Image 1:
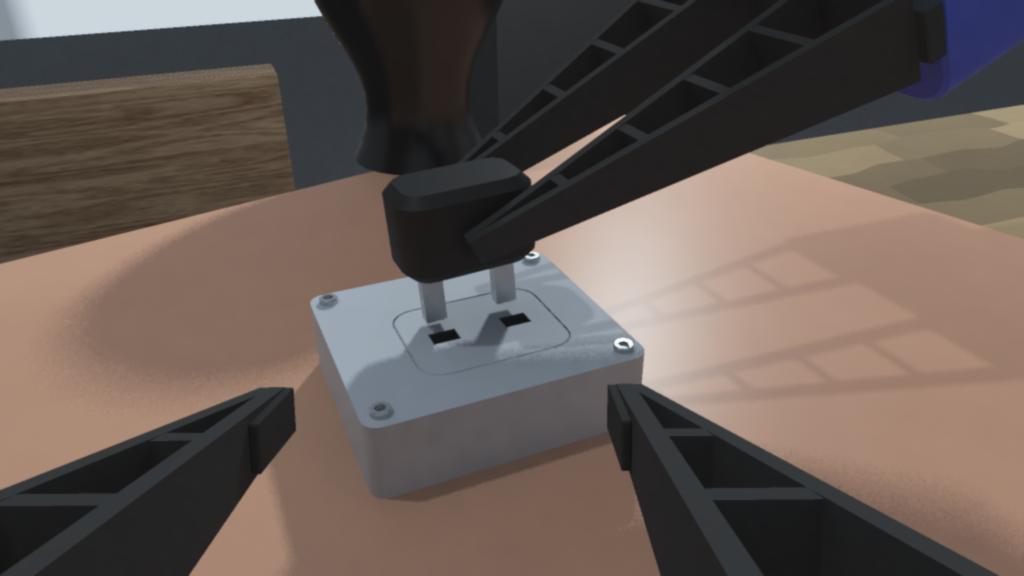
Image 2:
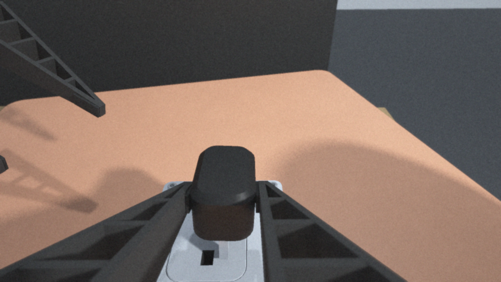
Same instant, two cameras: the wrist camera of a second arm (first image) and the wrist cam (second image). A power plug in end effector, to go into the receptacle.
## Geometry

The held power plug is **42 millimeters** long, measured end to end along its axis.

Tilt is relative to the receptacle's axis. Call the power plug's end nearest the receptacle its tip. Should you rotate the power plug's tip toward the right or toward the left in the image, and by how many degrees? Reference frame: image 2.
Toward the right, 3°
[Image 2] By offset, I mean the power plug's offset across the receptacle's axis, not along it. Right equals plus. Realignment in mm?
-7.8 mm
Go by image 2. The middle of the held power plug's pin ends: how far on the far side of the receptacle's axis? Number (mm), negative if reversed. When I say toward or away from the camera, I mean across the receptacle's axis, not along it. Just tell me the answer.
-1.4
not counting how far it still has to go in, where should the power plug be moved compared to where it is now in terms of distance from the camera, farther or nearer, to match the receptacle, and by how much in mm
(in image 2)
farther, 1.4 mm
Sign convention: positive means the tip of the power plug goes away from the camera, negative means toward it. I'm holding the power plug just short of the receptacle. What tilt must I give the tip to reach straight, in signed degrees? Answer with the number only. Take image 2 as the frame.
2
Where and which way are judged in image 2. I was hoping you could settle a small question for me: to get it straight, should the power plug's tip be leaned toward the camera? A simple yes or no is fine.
No
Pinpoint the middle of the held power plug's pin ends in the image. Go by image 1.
(470, 309)
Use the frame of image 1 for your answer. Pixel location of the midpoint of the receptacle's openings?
(480, 328)
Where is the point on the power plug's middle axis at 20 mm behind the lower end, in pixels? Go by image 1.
(463, 248)
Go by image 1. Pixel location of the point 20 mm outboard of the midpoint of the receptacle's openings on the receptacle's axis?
(477, 266)
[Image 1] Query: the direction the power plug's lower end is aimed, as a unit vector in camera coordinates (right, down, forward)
[0.07, 0.89, 0.46]
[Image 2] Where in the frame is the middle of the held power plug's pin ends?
(225, 235)
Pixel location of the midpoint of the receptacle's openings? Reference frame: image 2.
(210, 237)
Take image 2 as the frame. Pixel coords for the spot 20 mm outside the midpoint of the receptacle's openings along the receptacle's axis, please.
(206, 209)
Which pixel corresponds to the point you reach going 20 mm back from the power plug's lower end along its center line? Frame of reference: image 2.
(225, 205)
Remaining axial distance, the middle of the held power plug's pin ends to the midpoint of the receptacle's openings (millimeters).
2.0 mm
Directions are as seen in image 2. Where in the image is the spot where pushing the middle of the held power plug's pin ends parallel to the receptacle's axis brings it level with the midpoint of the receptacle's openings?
(226, 237)
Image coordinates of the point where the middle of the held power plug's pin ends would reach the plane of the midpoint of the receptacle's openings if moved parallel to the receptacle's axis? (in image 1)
(470, 315)
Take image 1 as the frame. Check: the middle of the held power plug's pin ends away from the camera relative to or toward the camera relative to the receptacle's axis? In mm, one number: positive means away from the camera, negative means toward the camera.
+7.5
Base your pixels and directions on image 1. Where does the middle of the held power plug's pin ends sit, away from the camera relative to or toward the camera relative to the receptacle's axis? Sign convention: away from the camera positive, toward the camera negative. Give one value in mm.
+7.5
